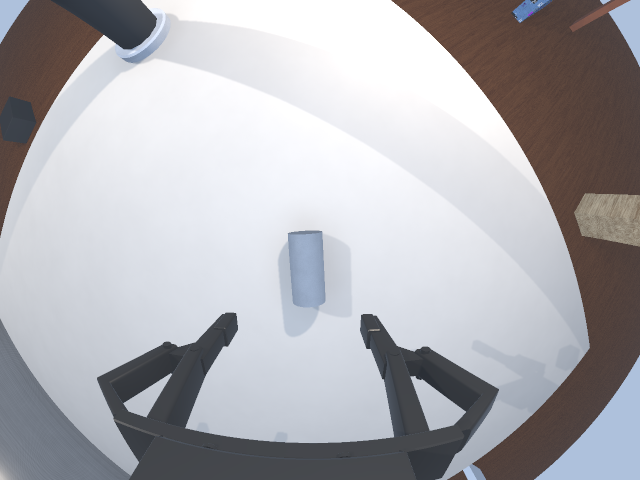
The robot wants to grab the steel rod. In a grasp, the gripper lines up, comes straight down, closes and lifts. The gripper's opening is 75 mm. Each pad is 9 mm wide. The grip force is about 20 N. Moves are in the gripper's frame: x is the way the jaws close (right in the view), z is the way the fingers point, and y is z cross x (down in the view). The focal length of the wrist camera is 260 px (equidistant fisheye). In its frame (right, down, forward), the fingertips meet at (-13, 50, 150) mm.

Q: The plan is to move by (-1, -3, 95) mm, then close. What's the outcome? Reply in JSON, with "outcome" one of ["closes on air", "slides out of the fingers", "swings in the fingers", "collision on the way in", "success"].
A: {"outcome": "closes on air"}

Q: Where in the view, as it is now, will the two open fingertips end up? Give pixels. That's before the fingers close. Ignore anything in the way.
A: (264, 275) and (343, 275)
